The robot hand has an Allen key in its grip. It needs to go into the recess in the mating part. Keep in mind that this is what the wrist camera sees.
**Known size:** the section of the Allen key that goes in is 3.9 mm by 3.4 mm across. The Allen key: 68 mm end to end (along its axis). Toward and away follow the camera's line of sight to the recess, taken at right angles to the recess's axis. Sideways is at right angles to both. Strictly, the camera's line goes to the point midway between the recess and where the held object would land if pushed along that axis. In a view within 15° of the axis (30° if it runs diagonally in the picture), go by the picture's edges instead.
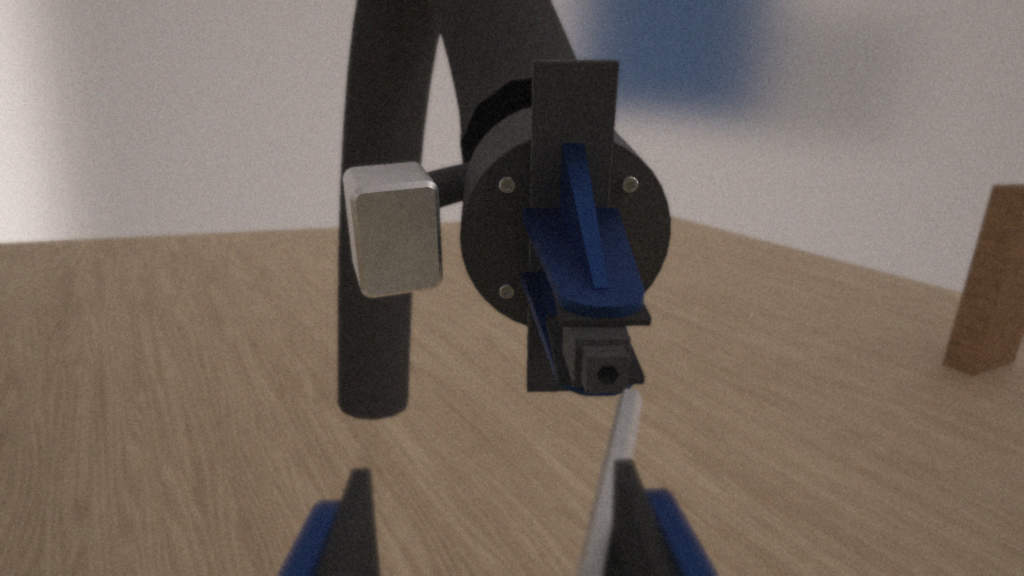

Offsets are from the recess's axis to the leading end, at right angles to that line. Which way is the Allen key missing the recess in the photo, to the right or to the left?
It's missing it to the right.
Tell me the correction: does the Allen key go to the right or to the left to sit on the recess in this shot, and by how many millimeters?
To the left, 2.1 millimeters
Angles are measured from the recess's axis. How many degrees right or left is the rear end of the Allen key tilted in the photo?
16° left.
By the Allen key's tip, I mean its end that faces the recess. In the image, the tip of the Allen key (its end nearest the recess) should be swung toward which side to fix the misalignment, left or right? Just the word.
left
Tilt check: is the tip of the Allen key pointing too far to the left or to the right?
right
